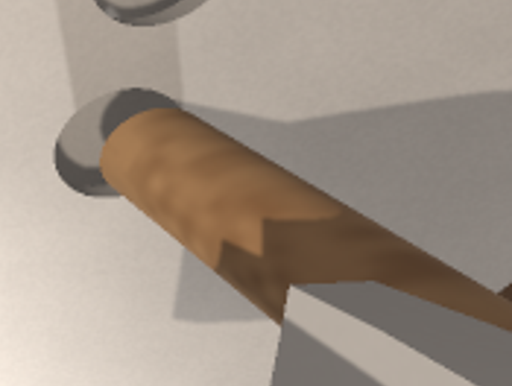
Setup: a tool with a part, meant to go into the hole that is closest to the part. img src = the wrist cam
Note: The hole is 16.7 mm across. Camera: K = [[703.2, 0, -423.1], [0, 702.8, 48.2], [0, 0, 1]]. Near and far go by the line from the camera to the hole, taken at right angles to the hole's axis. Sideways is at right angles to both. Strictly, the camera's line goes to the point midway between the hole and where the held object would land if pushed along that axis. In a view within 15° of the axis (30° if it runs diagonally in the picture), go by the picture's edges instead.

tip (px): [153, 152]
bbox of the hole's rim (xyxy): [54, 88, 186, 197]
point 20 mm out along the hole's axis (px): [244, 235]
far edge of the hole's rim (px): [163, 175]
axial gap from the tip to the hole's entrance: 3.6 mm
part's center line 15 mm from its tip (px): [250, 221]
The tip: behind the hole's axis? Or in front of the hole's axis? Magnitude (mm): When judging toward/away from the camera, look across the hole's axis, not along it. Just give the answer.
0.8 mm behind
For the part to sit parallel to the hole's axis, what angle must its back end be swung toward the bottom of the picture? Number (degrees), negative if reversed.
0
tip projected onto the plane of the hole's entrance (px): [134, 139]
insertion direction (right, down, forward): [0.05, -0.36, 0.93]
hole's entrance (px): [119, 144]
